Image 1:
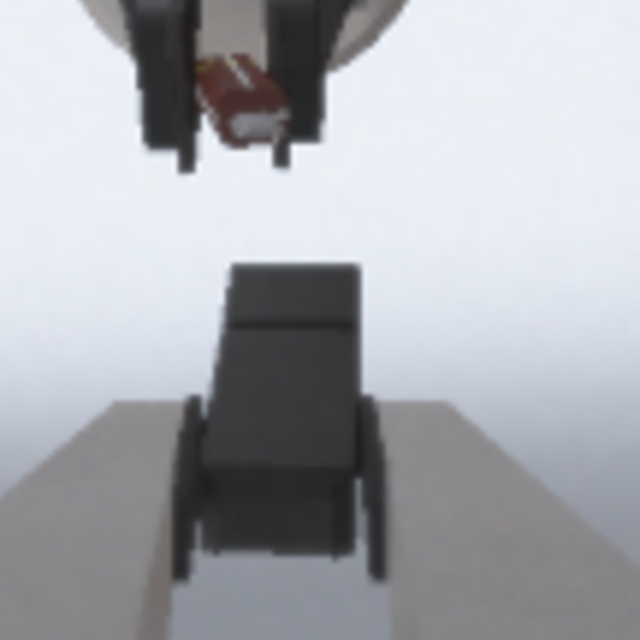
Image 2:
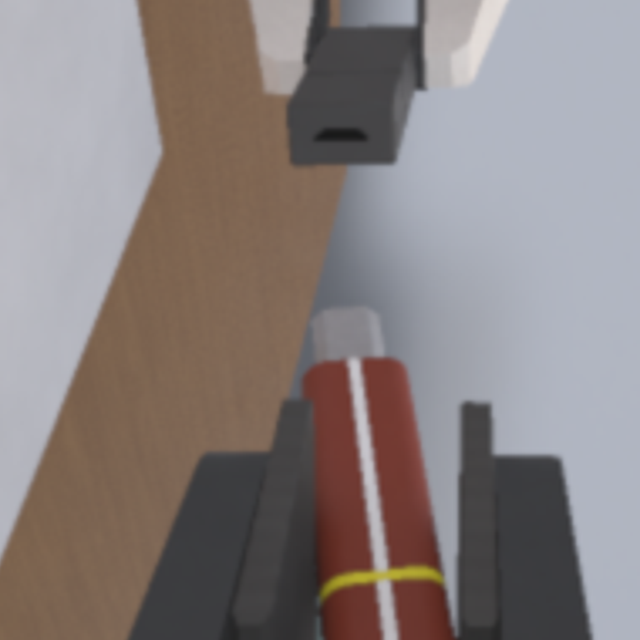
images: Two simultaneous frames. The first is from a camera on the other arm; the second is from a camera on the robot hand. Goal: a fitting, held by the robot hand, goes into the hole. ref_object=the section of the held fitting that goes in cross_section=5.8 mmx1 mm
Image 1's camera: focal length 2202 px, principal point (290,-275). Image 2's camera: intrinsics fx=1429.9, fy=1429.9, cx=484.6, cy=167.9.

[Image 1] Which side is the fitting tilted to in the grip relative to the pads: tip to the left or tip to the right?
Right
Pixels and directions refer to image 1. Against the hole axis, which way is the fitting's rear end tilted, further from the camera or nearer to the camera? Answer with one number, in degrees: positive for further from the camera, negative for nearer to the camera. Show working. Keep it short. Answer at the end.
Tip at (263,132)
30 mm back along its center line: (234,93)
If it were straight, that would be at (276,42)
The difference has a component of 52.1 px further from the camera
At about 7.34 px/mm, that's 52.1 / 7.34 = 7.1 mm
Its rear end leans asin(7.1 / 30) = 14° that way, so its tip points nearer to the camera
So: 14
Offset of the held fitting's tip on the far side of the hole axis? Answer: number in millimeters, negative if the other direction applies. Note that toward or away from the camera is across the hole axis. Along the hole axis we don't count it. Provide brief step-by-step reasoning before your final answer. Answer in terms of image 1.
Image 1: tip at (263,132), hole at (296,300)
Image 2: tip at (344,312), hole at (341,134)
Let g be the gap along the axis, d the offset away from image 1's camera, and s the offset to the right in image 1
s ≈ -5.6 mm
In image 1 it looks 18.2 mm out along the axis: 0.45 g - 0.89 d - 0.03 s = 18.2
In image 2 it looks 14.4 mm out along the axis: 0.34 g + 0.81 d + 0.48 s = 14.4
Solving: g = 44.7 mm, d = 2.3 mm
So: 2.3
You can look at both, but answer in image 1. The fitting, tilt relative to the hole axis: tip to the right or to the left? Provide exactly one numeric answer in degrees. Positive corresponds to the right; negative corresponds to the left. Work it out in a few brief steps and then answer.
Tip at (263,132)
30 mm back along its center line: (234,93)
If it were straight, that would be at (276,42)
The difference has a component of 36.0 px to the left
At about 7.7 px/mm, that's 36.0 / 7.7 = 4.7 mm
Its rear end leans asin(4.7 / 30) = 9° that way, so its tip points to the right
So: 9
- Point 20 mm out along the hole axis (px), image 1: (304,211)
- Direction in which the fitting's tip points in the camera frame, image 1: [0.14, -0.01, -0.99]
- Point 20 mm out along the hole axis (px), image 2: (317,196)
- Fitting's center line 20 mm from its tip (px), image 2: (365,472)
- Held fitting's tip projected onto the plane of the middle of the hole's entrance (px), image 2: (391,146)
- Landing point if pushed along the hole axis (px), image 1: (236,313)
